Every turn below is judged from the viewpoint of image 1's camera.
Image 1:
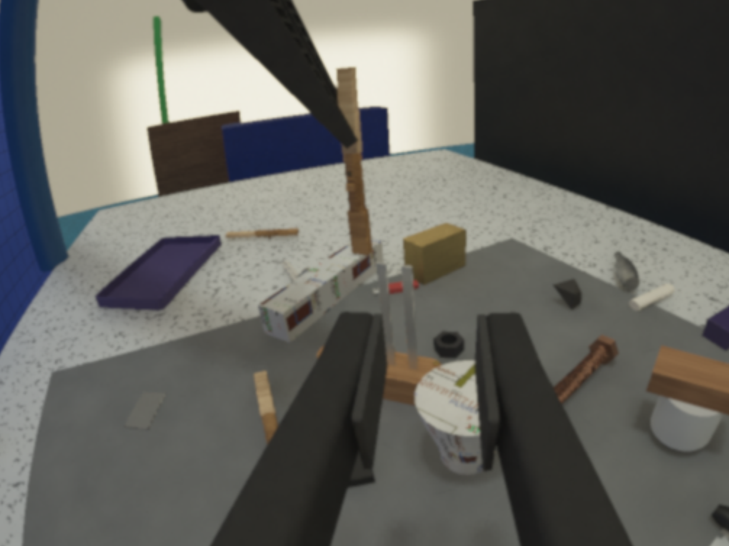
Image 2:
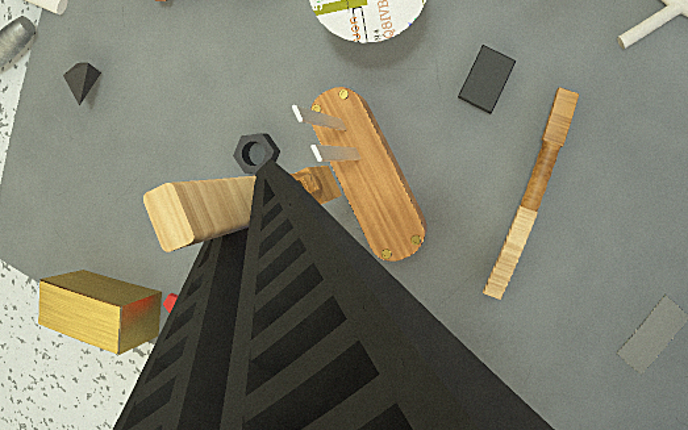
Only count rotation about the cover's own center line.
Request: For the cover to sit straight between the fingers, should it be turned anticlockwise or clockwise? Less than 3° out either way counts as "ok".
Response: Anticlockwise
